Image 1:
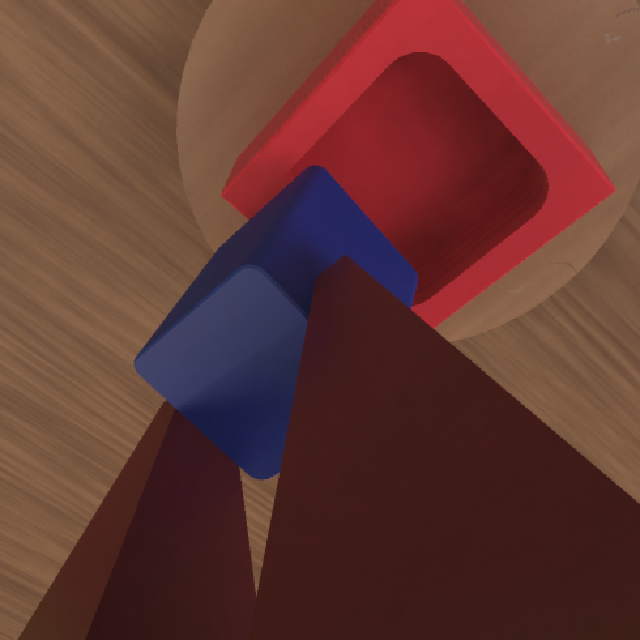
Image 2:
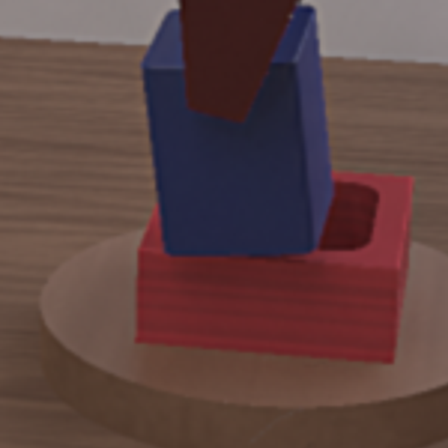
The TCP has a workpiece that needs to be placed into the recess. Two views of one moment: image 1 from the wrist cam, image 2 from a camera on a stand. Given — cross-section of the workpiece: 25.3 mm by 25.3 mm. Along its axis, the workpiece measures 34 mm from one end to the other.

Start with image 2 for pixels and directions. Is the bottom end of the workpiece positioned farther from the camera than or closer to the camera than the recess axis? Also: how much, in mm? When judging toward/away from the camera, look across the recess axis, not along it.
Closer, 18 mm
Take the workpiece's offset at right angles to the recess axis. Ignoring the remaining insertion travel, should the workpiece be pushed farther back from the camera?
Yes.
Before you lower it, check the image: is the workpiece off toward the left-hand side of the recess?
Yes
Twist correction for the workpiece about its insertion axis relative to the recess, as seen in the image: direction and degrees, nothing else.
counterclockwise 3°
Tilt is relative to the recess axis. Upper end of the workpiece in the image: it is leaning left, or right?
left
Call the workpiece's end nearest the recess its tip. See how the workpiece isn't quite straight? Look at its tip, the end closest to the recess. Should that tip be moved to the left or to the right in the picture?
Left
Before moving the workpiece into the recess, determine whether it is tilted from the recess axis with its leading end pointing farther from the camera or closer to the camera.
Farther
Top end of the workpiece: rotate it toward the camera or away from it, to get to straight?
Away
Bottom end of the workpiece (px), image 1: [314, 266]
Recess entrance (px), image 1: [411, 193]
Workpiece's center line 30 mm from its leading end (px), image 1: [262, 369]
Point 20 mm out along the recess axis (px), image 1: [415, 253]
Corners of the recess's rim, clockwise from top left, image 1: [420, 32], [565, 191], [404, 318], [265, 195]
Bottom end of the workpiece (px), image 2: [249, 222]
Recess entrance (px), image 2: [280, 210]
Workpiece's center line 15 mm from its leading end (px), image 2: [240, 139]
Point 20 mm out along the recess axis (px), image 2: [285, 100]
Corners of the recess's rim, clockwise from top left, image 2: [198, 170], [381, 184], [368, 253], [173, 238]
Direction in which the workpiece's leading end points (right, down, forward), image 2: [0.11, 0.93, 0.35]
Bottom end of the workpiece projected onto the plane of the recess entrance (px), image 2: [248, 248]
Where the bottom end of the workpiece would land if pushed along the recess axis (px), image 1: [316, 253]
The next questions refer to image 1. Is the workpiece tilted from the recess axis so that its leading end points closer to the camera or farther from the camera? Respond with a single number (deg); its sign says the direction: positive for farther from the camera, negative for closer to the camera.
1
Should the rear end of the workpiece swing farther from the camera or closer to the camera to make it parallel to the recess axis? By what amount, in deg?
Farther, 1°
